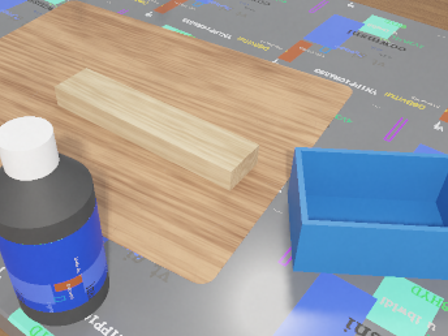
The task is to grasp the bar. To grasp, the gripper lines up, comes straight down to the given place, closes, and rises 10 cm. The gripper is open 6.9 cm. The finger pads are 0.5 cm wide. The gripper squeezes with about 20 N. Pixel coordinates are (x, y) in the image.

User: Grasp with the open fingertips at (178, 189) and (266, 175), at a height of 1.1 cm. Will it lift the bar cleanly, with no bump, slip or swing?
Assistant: No.
